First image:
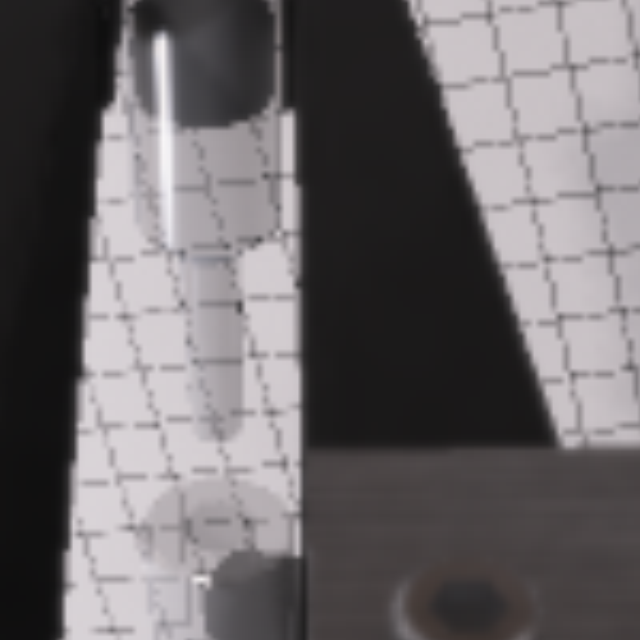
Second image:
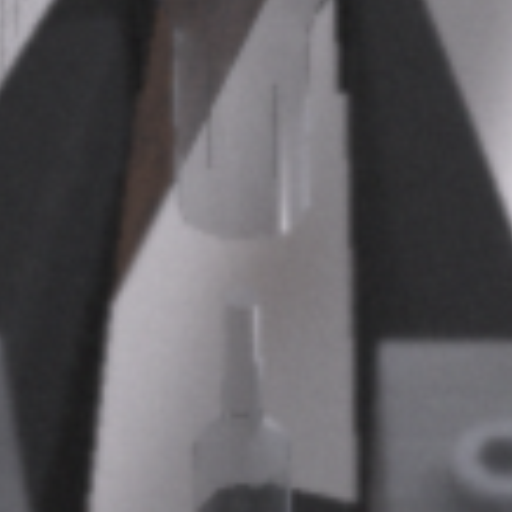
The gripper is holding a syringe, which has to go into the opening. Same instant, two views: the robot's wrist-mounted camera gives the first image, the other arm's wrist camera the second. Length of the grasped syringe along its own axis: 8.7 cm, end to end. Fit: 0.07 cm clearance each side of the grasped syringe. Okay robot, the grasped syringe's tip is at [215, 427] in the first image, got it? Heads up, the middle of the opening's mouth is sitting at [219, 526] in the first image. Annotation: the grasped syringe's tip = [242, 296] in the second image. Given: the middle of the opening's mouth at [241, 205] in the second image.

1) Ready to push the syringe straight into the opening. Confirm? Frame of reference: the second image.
Yes. It's lined up and straight, so slide it straight in.
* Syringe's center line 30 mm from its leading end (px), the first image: [204, 90]
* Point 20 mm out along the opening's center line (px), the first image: [212, 330]
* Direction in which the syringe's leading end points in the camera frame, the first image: [0.01, 0.86, 0.51]
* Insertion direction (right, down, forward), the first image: [0.01, 0.86, 0.51]
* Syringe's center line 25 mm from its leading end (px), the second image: [242, 481]
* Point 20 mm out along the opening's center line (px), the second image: [242, 371]
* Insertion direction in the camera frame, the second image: [0.02, -0.90, -0.43]
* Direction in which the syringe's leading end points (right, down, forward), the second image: [0.02, -0.90, -0.43]
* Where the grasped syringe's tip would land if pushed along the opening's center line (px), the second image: [241, 205]
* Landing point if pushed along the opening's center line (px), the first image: [219, 526]
